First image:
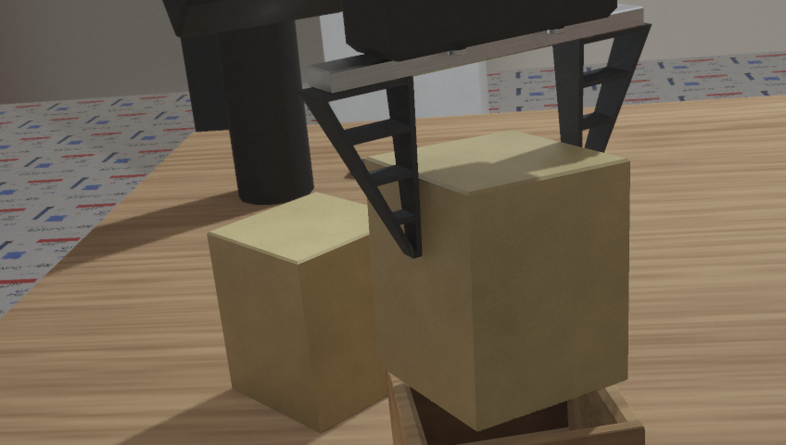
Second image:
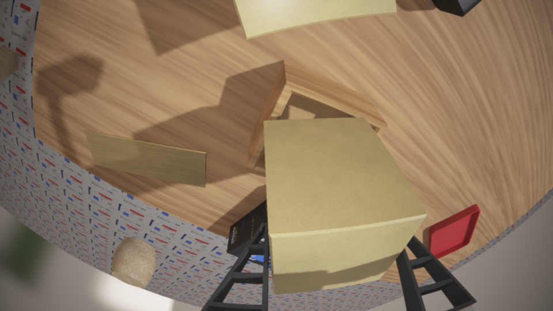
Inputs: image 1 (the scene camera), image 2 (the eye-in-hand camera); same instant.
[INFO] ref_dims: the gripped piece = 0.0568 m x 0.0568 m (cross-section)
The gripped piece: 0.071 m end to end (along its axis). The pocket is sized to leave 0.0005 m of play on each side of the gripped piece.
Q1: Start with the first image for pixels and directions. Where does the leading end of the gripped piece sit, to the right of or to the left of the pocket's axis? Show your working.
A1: Leading end at (499, 373), pocket at (503, 388)
Gap along the axis ≈ 6.7 mm
Pushed straight in, it lands at (500, 392)
Its miss has a component of 3.2 px to the left
Scale that way ≈ 3.12 px/mm
Offset = 3.2 / 3.12 = 1.0 mm
=> left

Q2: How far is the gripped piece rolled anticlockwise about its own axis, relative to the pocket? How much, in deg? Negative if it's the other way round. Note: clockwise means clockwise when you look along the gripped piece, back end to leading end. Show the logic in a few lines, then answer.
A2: Across its leading end, its midline runs from (425, 397) to (566, 352)
Matched to the pocket, that would run from (413, 383) to (582, 365)
So it's rolled about 23° anticlockwise
=> 23

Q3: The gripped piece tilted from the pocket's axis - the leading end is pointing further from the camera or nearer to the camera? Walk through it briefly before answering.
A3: If it were straight, the gripped piece would be seen about 61° from end-on
It's seen about 65° from end-on
Its back end leans 65 - 61 = 4° further from the camera, so its leading end points nearer to the camera
=> nearer

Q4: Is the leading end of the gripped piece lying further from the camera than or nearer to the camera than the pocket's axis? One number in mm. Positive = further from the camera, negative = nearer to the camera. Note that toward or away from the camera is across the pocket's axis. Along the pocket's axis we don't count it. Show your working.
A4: The first image: leading end at (499, 373), pocket at (503, 388)
The second image: leading end at (312, 158), pocket at (315, 149)
Let g be the gap along the axis, d the offset away from the first image's camera, and s the offset to the right in the first image
s ≈ -1.0 mm
In the first image it looks 4.5 mm out along the axis: 0.87 g + 0.49 d = 4.5
In the second image it looks 5.1 mm out along the axis: 0.63 g - 0.51 d + 0.58 s = 5.1
Solving: g = 6.7 mm, d = -2.8 mm
=> -2.8

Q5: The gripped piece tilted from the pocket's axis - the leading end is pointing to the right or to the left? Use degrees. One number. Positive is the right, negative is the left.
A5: -2

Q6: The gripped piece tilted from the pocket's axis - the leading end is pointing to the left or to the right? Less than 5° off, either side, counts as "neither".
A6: neither

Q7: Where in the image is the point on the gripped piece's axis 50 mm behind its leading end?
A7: (495, 223)

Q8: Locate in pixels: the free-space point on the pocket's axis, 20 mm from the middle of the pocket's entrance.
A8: (499, 332)

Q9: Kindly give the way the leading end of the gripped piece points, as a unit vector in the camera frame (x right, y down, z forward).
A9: [0.05, 0.96, 0.29]

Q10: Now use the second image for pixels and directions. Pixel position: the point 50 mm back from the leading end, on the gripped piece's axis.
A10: (331, 226)

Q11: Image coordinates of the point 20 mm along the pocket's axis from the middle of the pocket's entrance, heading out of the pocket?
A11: (319, 171)

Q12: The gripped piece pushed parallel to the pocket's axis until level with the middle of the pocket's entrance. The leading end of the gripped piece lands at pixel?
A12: (311, 151)
